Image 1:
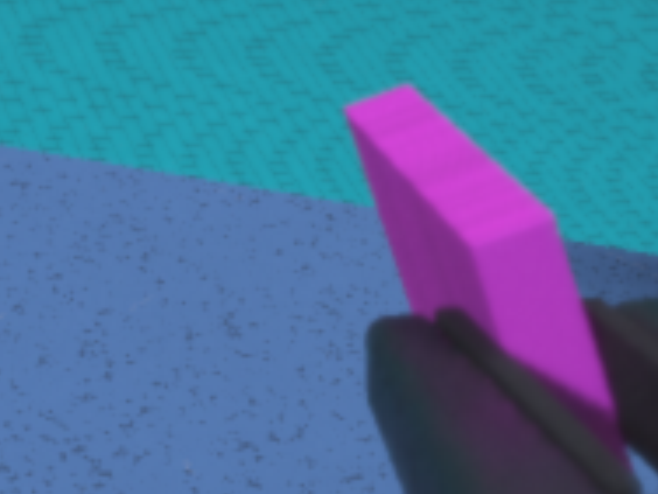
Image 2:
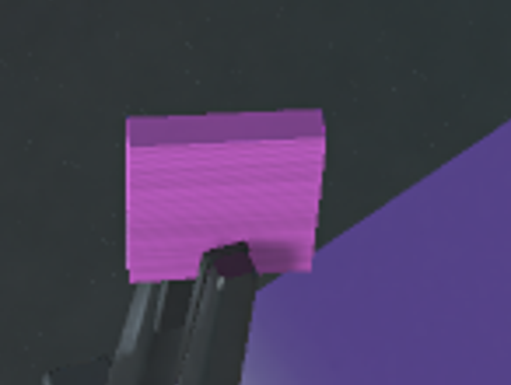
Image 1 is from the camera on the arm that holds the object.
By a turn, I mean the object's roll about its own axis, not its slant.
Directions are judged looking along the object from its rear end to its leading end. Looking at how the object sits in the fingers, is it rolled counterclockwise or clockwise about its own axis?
Counterclockwise
